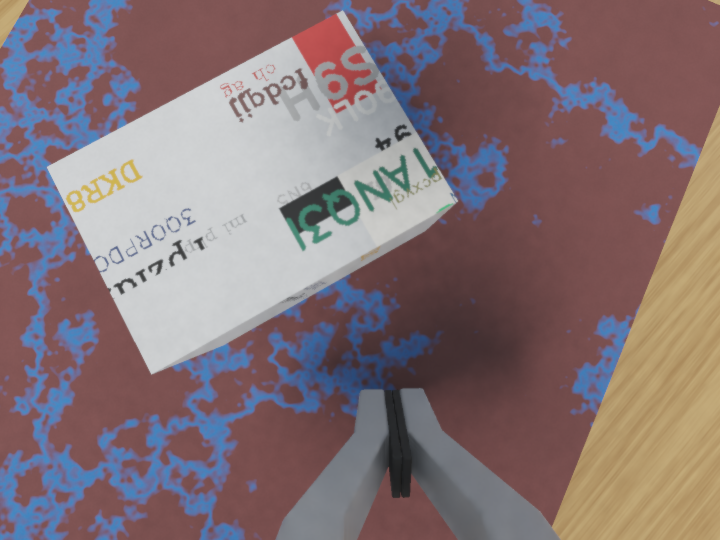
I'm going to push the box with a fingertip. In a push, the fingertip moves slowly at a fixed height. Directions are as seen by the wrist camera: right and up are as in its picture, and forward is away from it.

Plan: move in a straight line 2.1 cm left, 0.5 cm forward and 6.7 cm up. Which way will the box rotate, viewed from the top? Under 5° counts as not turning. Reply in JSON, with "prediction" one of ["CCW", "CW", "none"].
{"prediction": "CCW"}

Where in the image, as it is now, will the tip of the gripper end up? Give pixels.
(332, 218)
